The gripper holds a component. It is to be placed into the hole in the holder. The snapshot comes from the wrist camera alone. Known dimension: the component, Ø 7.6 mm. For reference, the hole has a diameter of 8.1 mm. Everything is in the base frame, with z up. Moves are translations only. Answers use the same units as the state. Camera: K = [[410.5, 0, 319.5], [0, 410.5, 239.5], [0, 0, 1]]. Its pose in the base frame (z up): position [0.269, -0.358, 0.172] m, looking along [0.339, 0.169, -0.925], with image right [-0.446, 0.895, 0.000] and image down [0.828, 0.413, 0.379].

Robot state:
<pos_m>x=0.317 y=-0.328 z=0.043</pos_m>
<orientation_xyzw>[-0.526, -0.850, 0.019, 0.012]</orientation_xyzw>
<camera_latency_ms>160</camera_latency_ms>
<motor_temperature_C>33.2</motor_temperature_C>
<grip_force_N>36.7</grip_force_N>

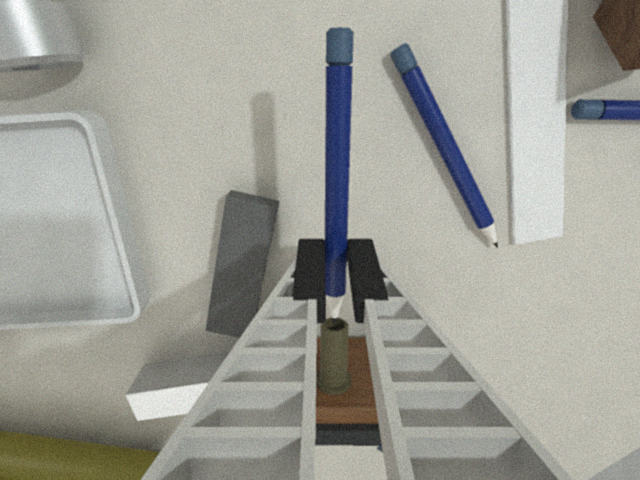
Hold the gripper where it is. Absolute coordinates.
x=0.317 y=-0.328 z=0.043
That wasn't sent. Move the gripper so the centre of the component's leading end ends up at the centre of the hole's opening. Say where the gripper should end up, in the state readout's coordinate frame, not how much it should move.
x=0.322 y=-0.325 z=0.034
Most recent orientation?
[-0.526, -0.850, 0.019, 0.012]
